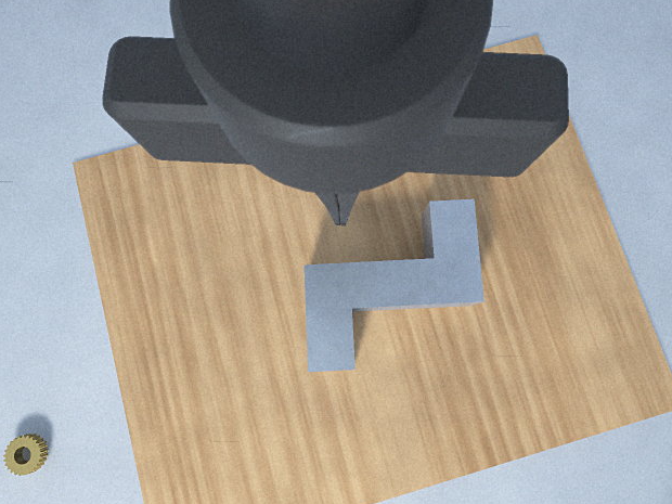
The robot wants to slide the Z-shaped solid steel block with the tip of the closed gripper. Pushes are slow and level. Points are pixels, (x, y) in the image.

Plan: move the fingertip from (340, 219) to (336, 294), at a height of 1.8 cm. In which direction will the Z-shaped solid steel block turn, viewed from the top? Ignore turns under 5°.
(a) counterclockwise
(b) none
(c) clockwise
a

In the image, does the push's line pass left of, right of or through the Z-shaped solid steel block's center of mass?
Left of it

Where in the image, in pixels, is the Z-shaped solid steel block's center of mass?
(390, 286)

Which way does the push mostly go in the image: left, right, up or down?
down
